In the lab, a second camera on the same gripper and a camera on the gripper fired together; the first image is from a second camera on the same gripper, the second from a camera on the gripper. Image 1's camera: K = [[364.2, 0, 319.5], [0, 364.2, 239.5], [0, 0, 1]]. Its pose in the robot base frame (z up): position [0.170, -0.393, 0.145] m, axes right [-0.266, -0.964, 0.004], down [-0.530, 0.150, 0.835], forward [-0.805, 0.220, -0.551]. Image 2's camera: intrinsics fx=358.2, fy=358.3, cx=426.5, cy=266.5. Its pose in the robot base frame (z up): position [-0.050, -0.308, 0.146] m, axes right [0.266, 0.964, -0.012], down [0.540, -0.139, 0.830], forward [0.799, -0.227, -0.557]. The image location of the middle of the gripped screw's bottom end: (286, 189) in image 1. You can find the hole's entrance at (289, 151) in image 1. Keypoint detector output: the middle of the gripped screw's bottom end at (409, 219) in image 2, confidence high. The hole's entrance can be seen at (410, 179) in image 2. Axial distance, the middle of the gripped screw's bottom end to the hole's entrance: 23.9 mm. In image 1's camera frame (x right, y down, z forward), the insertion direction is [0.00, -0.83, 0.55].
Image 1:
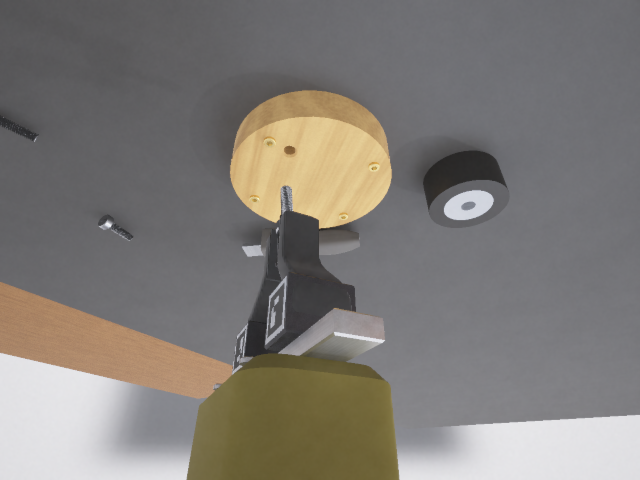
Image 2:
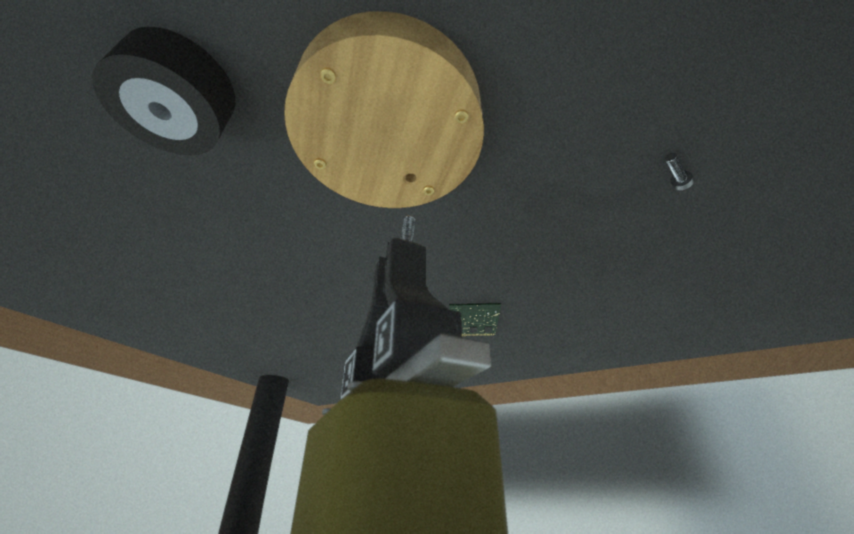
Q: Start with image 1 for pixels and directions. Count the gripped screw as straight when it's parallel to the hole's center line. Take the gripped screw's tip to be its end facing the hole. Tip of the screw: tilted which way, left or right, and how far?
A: 5° to the left
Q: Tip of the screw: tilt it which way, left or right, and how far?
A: 5° to the right
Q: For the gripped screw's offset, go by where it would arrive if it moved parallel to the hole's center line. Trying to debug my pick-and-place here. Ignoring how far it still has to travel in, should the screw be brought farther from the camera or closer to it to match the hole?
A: Farther
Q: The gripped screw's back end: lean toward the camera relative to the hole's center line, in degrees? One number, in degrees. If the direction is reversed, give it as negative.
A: +1
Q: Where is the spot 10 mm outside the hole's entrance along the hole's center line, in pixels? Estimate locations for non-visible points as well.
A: (288, 167)
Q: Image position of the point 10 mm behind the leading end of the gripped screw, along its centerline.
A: (286, 207)
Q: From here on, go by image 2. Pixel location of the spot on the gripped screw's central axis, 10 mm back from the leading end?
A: (406, 237)
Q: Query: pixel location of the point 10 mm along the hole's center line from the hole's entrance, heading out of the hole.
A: (409, 194)
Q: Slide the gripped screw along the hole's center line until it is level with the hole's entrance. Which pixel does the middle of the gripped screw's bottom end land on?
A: (411, 181)
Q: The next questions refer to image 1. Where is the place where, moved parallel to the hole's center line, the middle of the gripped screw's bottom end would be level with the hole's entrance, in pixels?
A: (288, 149)
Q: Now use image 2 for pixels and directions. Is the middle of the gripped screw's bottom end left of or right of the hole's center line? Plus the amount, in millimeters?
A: right, 0.5 mm
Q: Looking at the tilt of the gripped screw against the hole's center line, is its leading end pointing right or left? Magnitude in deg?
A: right, 5°
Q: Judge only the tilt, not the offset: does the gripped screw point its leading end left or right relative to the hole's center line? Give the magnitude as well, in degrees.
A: right, 5°
